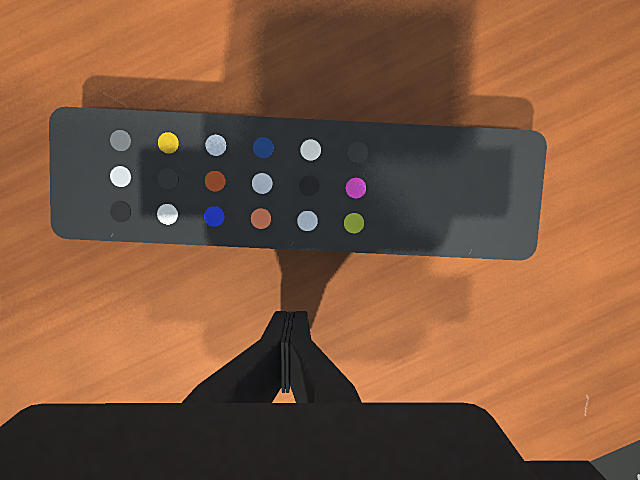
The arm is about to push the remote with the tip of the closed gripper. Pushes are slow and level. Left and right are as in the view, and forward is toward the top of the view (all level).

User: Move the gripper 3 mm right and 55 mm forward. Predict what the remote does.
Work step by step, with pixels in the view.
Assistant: The push goes from (291, 332) to (298, 184).
In the view, it goes mostly up.
The center of mass is at (298, 186).
The push's line passes through the center of mass.
Pushing up, through the center of mass, slides it with almost no turn.
Answer: It slides along with almost no turn.

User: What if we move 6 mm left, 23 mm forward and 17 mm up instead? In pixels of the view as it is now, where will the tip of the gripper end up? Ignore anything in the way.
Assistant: (269, 281)

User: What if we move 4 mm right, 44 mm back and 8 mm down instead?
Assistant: (302, 431)
